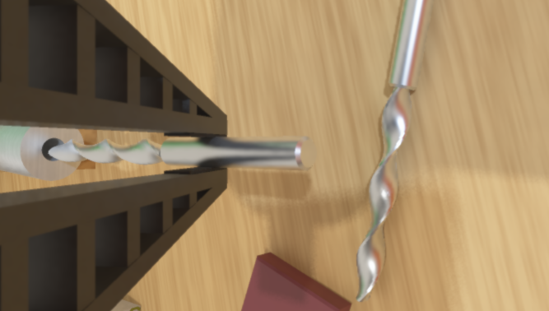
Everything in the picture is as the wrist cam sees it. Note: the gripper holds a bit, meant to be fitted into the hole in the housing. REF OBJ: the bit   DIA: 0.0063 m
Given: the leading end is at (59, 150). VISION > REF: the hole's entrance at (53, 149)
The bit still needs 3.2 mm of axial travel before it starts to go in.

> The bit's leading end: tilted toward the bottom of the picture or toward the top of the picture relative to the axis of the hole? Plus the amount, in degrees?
4° down
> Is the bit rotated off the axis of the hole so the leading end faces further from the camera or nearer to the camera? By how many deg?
1° further
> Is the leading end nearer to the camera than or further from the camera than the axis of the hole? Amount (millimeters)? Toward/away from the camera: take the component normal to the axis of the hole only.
0 mm
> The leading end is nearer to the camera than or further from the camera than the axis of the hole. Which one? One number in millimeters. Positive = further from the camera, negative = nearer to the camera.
0
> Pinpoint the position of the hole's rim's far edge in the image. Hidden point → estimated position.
(65, 151)
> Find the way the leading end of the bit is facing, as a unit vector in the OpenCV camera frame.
[-0.83, 0.00, 0.56]
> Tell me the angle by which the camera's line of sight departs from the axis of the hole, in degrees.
28
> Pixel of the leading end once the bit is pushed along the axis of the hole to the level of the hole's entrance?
(53, 149)
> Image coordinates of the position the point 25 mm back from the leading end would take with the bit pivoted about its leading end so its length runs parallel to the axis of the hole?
(112, 158)
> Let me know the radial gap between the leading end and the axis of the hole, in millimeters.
0
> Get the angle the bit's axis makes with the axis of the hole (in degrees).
4
